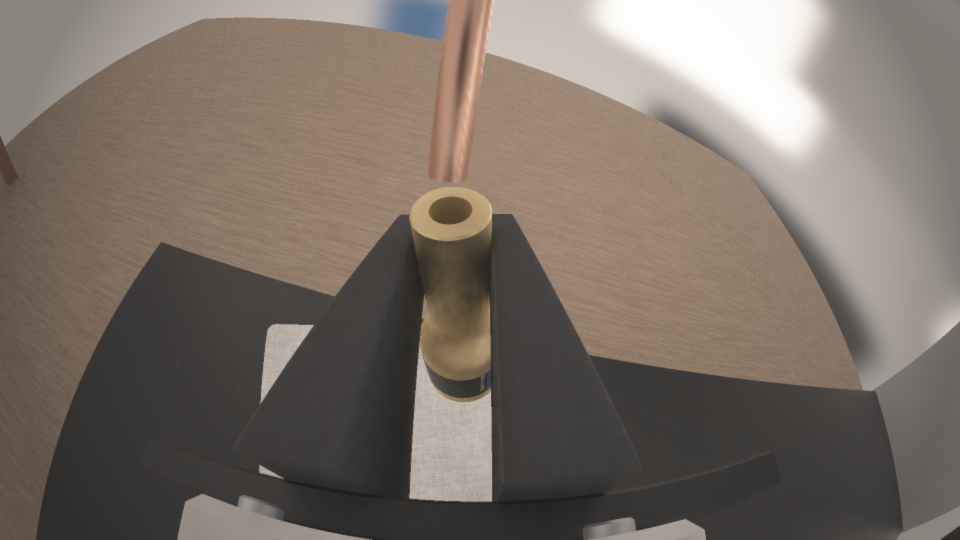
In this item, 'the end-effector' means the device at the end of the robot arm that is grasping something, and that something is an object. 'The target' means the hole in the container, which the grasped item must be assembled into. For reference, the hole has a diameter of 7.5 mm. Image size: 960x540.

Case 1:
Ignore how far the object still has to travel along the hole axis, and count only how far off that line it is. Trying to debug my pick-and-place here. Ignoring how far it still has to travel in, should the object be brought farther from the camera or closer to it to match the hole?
Closer
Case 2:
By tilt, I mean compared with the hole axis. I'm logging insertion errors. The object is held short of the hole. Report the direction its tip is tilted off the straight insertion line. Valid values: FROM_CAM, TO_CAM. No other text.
TO_CAM
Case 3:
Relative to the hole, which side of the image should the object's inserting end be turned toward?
Right
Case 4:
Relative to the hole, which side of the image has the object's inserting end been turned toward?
Left
